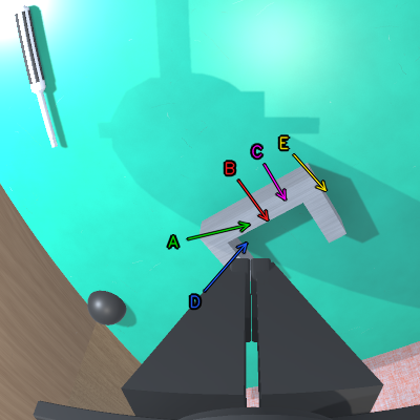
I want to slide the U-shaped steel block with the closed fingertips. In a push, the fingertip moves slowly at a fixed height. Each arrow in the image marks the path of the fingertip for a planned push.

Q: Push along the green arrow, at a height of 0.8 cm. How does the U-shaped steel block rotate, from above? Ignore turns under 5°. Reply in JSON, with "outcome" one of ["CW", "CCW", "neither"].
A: {"outcome": "neither"}
